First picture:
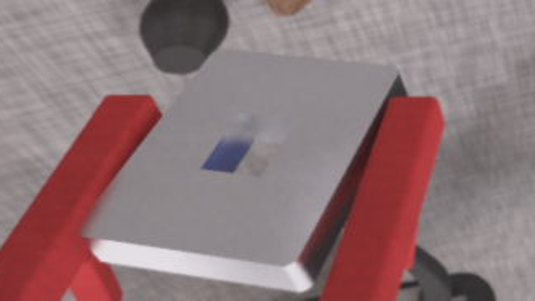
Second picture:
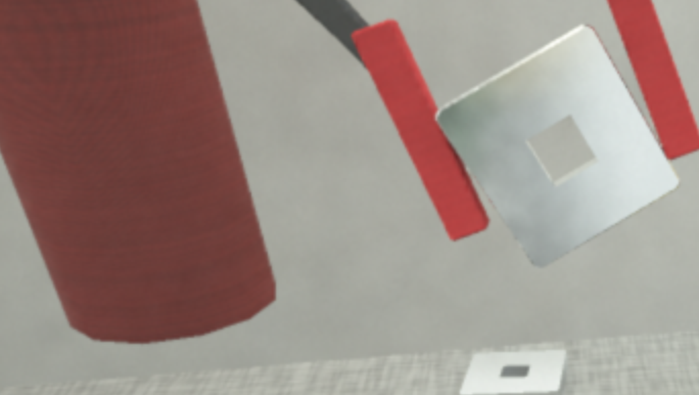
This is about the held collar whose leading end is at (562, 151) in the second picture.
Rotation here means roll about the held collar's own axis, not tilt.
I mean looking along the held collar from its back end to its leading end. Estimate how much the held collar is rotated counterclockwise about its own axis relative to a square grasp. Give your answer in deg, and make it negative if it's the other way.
-9
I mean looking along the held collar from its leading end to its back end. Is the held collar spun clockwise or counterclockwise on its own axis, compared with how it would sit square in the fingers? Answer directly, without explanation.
counterclockwise
